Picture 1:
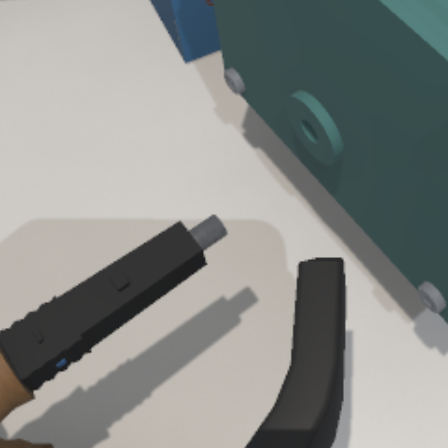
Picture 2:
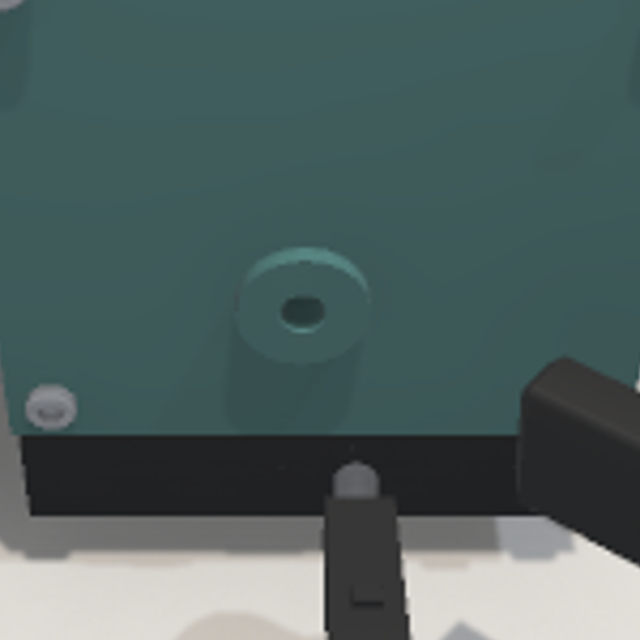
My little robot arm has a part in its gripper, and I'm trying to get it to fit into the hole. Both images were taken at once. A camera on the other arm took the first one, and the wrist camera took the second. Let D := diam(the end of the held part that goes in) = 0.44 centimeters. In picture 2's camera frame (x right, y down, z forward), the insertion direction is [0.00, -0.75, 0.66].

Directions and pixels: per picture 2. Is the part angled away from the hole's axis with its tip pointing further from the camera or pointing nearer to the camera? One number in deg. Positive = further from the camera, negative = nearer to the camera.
0
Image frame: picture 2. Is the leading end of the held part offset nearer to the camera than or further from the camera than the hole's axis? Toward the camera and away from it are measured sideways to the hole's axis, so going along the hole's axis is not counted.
Further
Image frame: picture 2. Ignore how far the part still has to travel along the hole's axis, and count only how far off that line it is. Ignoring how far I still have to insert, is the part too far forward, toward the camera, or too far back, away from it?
It's too far back.
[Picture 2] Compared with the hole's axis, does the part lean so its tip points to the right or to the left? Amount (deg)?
0°
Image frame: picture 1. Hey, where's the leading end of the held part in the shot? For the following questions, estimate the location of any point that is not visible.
(220, 224)
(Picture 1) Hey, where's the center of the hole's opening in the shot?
(309, 131)
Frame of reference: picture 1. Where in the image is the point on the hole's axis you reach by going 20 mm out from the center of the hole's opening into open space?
(219, 189)
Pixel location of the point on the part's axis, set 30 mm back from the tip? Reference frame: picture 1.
(59, 333)
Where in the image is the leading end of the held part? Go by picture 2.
(355, 477)
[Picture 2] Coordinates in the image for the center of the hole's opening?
(303, 314)
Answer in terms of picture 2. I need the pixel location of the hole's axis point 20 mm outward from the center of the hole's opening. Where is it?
(308, 441)
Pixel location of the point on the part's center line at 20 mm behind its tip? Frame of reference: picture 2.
(366, 630)
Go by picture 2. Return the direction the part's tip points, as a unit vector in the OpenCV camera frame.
[0.00, -0.75, 0.66]
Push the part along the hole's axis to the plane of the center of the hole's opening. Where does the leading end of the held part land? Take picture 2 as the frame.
(345, 327)
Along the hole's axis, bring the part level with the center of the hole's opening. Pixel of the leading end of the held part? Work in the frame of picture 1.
(325, 153)
